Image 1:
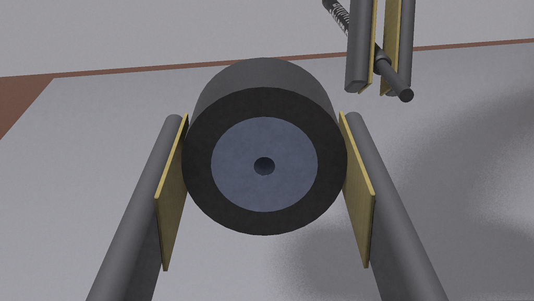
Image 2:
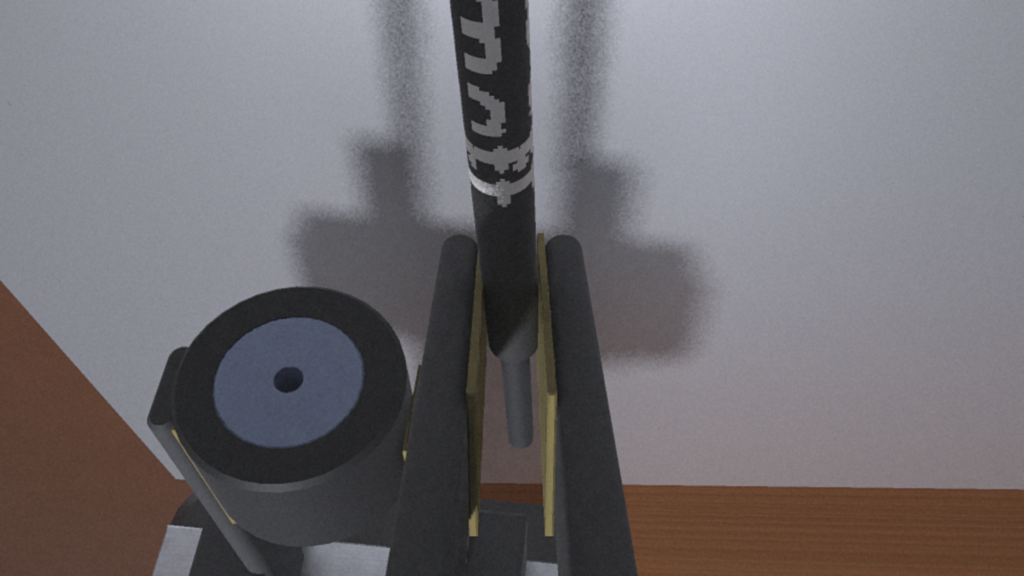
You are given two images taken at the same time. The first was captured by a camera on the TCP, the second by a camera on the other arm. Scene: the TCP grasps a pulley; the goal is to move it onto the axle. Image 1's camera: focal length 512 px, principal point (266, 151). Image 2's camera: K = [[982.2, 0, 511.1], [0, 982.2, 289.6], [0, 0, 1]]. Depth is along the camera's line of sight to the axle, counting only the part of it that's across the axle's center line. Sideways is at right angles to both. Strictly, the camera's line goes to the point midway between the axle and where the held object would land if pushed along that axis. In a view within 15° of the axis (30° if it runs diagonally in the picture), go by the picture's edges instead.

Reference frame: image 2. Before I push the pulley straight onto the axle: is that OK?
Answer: No. Move the pulley 2.8 cm to the right and 1.9 cm nearer to the camera. Then guide it straight on.
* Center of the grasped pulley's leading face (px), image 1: (263, 125)
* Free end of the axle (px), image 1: (406, 95)
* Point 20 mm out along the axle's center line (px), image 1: (435, 130)
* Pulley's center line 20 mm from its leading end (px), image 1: (264, 164)
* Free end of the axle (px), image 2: (520, 436)
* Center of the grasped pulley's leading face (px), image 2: (288, 379)
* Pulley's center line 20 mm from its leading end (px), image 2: (313, 442)
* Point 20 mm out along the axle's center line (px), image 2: (525, 495)
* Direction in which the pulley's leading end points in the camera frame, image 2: [-0.01, -0.57, -0.82]
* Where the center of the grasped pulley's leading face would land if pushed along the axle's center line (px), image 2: (287, 377)
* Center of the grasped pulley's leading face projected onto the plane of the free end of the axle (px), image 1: (263, 124)
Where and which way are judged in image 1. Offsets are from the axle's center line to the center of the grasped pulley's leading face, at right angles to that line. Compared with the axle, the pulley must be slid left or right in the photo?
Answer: Right
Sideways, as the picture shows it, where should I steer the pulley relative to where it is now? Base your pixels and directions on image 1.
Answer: Further right
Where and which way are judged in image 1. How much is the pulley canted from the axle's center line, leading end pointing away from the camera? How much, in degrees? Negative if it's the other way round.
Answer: +1.0
